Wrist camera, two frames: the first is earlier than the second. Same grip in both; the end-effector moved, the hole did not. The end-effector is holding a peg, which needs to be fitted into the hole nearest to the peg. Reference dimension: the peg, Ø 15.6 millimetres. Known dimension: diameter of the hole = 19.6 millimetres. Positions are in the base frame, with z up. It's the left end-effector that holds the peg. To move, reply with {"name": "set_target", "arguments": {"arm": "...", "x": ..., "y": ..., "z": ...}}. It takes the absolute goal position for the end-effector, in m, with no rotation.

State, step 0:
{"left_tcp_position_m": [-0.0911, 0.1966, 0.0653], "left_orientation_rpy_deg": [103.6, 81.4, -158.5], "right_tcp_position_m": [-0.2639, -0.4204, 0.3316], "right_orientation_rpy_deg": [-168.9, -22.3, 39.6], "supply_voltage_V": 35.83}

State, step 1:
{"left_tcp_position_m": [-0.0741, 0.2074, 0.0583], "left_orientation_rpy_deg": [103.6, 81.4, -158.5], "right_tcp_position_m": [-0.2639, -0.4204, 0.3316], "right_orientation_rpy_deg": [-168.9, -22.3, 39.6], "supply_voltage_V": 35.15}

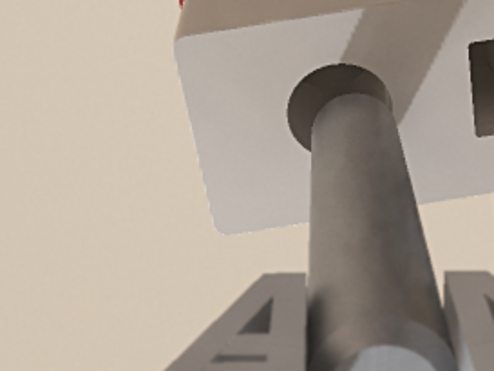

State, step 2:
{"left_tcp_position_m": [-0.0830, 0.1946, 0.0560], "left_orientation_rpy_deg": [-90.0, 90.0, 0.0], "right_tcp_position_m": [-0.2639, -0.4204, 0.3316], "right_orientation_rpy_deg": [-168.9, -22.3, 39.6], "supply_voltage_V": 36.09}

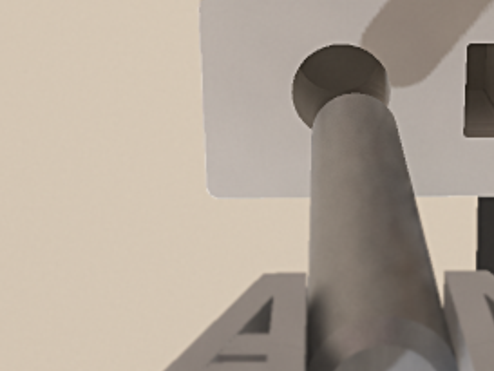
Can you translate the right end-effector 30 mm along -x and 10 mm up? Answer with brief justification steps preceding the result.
Now at [-0.2639, -0.4204, 0.3316]
Move by [-0.0300, 0.0000, 0.0100]
x: -0.2639 - 0.0300 = -0.2939
y: -0.4204 + 0.0000 = -0.4204
z: 0.3316 + 0.0100 = 0.3416
=> {"name": "set_target", "arguments": {"arm": "right", "x": -0.2939, "y": -0.4204, "z": 0.3416}}
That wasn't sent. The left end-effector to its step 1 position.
{"name": "set_target", "arguments": {"arm": "left", "x": -0.0741, "y": 0.2074, "z": 0.0583}}
